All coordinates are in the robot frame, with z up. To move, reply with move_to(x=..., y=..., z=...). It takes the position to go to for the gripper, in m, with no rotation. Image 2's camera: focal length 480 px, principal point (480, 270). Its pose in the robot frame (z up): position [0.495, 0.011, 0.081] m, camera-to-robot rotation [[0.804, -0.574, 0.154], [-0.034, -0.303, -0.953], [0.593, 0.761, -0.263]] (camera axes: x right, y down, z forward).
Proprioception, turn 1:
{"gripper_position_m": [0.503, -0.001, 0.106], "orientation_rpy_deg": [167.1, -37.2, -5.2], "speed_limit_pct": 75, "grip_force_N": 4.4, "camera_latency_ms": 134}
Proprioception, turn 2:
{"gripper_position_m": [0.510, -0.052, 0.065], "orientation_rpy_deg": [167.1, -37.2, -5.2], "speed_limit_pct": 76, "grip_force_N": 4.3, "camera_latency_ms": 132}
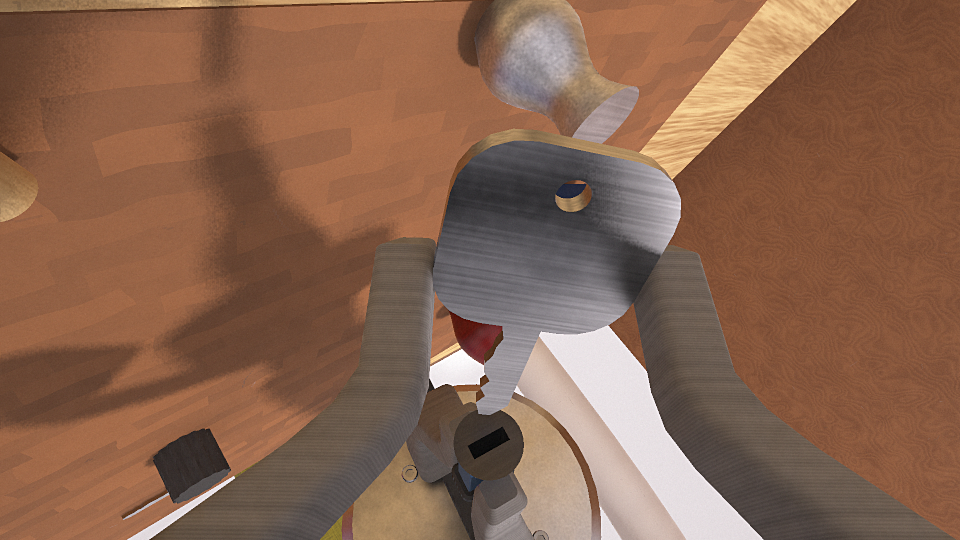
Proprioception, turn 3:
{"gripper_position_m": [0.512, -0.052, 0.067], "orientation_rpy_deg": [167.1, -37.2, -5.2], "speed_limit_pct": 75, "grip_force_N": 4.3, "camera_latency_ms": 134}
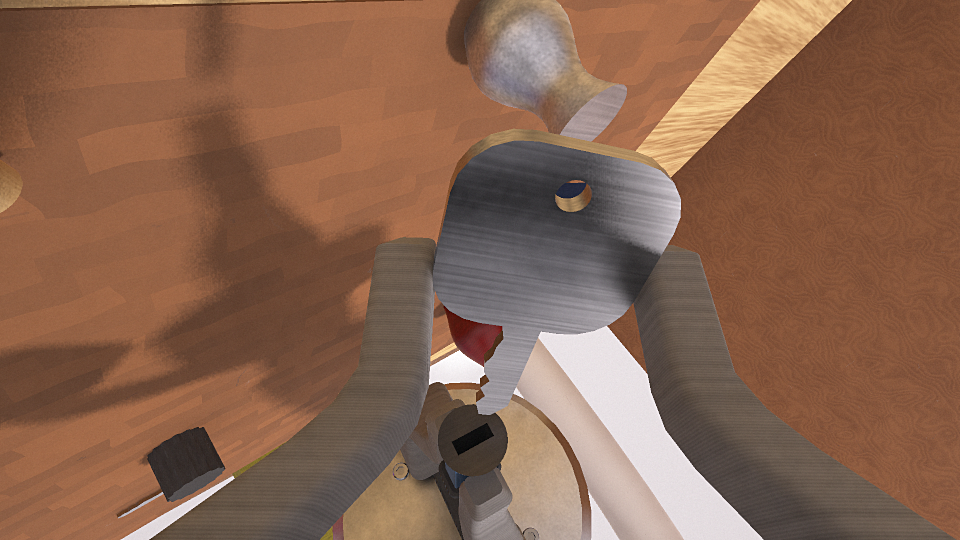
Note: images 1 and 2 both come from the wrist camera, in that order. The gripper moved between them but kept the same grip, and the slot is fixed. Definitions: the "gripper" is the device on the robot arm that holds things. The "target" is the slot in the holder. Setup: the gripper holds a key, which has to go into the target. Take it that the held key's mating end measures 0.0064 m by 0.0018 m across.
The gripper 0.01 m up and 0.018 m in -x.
move_to(x=0.494, y=-0.052, z=0.077)
